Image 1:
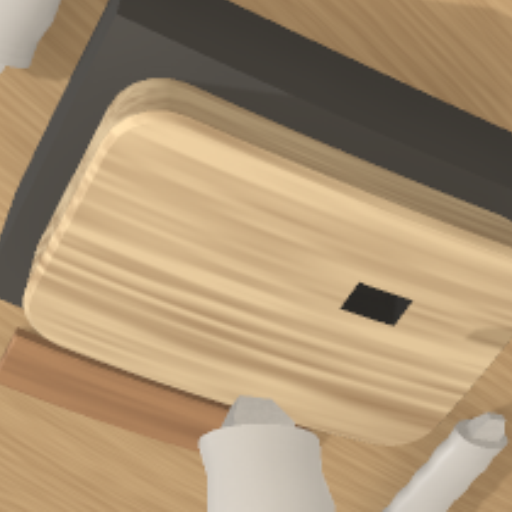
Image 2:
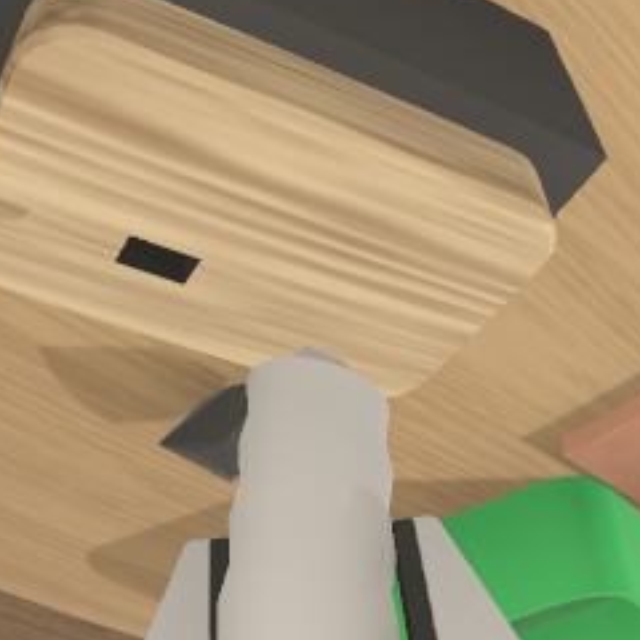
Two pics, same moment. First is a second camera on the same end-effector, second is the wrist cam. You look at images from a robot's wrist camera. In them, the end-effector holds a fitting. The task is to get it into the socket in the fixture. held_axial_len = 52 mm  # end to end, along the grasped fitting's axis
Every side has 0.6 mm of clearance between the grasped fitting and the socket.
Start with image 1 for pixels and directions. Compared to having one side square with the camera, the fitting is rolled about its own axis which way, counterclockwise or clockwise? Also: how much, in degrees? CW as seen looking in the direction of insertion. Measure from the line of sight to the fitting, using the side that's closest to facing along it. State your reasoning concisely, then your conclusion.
Across its tip, its midline runs from (236, 399) to (268, 403)
Square to the camera, that would run from (234, 404) to (270, 398)
So it's rolled about 31° clockwise
So: Clockwise, 31°
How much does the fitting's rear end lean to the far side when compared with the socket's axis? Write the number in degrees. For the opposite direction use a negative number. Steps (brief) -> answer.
If it were straight, the fitting would be seen about 46° from end-on
It's seen about 60° from end-on
Its rear end leans 60 - 46 = 14° to the far side, so its tip points to the near side
So: +14
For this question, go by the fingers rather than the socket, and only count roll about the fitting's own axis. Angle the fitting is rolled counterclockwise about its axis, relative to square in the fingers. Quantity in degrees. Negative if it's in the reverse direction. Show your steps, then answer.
Across its tip, its midline runs from (236, 399) to (268, 403)
Square in the fingers, that would run from (234, 404) to (270, 398)
So it's rolled about 30° clockwise
So: -30
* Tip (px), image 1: (252, 401)
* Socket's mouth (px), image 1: (376, 304)
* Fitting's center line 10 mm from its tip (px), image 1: (263, 463)
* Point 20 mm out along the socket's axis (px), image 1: (405, 392)
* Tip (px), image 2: (320, 359)
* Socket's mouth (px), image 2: (157, 260)
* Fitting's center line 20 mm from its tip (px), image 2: (315, 484)
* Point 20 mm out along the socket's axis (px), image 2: (145, 383)
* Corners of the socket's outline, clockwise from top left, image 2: (129, 235), (201, 259), (184, 285), (114, 261)
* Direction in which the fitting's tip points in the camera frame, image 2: [0.08, -0.43, 0.90]
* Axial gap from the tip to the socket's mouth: 17.9 mm
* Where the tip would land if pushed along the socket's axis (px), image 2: (312, 250)
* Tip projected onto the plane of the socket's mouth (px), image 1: (243, 320)
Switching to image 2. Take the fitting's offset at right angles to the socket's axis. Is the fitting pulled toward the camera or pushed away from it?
pulled
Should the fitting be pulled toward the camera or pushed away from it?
pushed
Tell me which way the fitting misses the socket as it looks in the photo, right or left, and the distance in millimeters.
Right, 20.5 millimeters
